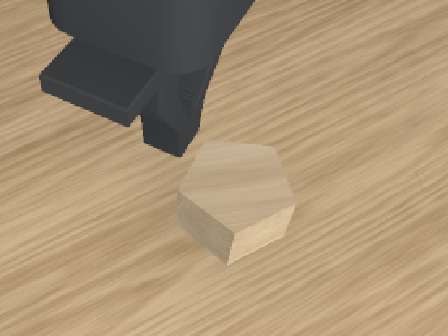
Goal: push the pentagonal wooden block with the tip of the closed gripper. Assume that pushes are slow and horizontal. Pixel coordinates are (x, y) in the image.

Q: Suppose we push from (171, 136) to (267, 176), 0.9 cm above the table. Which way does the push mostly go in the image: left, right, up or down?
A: right

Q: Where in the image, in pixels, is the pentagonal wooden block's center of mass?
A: (233, 199)

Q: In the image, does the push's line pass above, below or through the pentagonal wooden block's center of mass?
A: Above it

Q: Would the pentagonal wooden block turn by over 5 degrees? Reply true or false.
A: true
